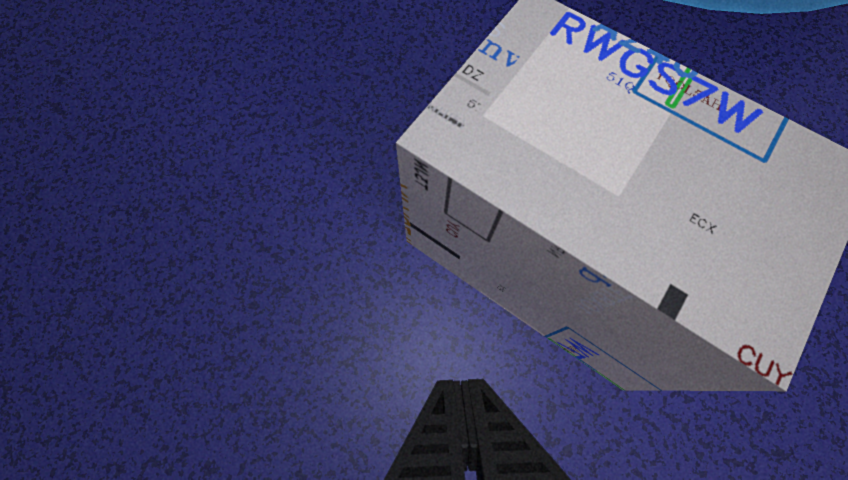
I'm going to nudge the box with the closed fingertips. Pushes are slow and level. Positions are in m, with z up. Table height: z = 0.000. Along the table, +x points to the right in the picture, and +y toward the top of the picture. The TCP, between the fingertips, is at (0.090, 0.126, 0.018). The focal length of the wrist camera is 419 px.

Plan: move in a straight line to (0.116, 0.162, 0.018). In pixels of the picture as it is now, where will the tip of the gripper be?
(545, 260)

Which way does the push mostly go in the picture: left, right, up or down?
up

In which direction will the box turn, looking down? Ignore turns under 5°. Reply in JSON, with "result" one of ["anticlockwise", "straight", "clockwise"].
{"result": "straight"}

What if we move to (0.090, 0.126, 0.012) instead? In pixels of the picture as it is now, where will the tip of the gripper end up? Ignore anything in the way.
(458, 392)
